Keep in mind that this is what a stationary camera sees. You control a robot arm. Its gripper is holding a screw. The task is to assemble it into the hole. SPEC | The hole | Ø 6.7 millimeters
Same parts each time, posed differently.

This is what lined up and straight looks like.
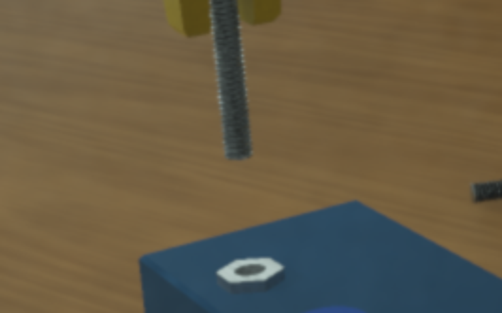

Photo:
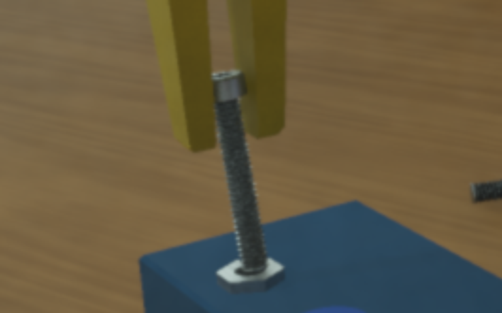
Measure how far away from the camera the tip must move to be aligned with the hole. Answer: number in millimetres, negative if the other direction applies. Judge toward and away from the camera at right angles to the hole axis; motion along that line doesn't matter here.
+0.6
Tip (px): x=255, y=267
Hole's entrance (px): x=250, y=269

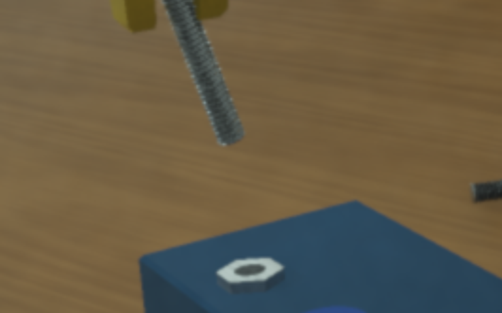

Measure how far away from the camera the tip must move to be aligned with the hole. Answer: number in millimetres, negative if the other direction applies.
+1.3
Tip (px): x=232, y=138
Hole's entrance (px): x=250, y=269

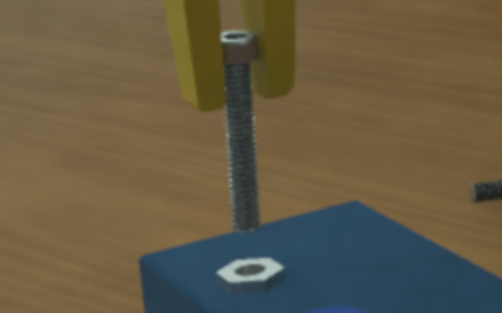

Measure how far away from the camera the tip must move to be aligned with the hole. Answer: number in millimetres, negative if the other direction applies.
+0.2
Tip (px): x=246, y=227
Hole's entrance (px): x=250, y=269

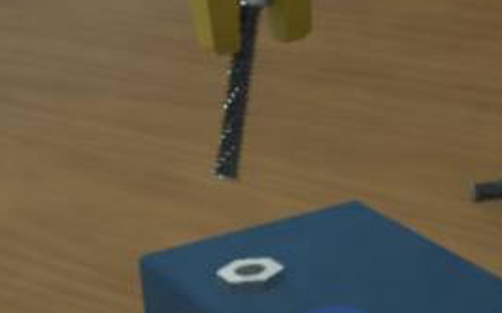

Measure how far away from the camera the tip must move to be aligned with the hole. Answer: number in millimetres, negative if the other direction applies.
-2.4
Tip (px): x=225, y=178
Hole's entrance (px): x=250, y=269

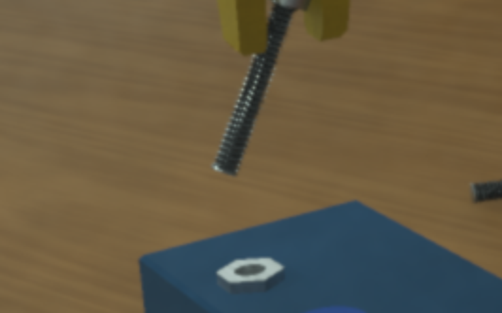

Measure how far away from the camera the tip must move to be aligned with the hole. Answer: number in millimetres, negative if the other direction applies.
+1.3
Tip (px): x=224, y=172
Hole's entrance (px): x=250, y=269

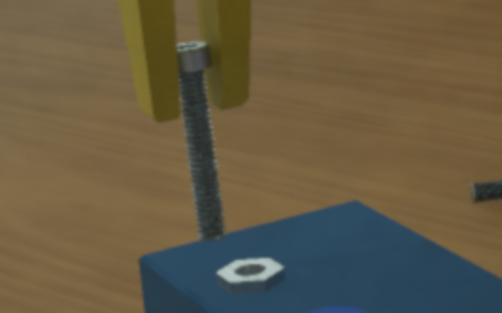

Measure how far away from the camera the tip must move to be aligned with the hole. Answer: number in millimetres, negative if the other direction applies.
-6.4
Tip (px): x=212, y=237
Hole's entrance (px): x=250, y=269

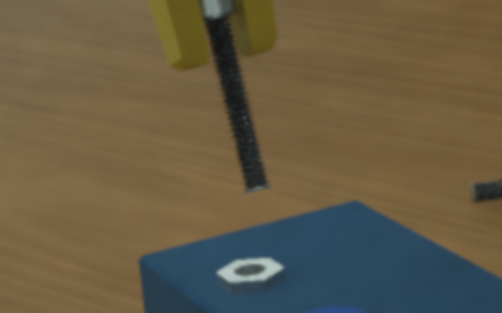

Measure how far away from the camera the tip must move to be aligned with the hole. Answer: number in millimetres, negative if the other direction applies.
+4.8
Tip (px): x=257, y=190
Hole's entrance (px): x=250, y=269
